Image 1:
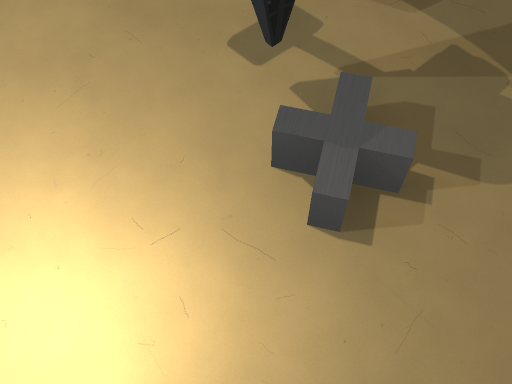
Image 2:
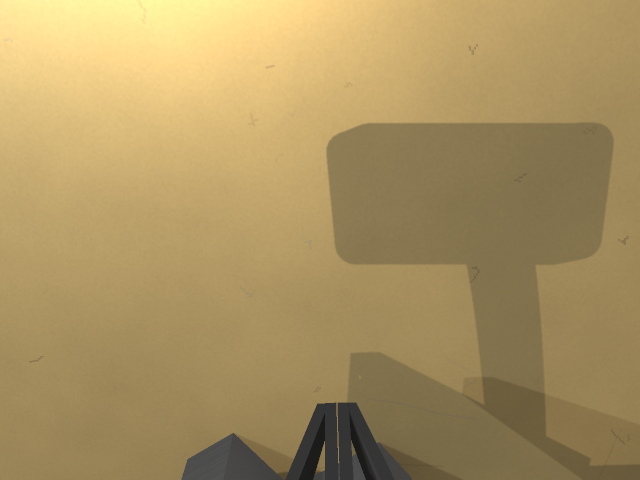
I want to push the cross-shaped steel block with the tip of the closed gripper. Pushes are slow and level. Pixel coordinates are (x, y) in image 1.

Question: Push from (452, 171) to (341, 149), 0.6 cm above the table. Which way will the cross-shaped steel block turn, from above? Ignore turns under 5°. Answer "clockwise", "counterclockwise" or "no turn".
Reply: counterclockwise
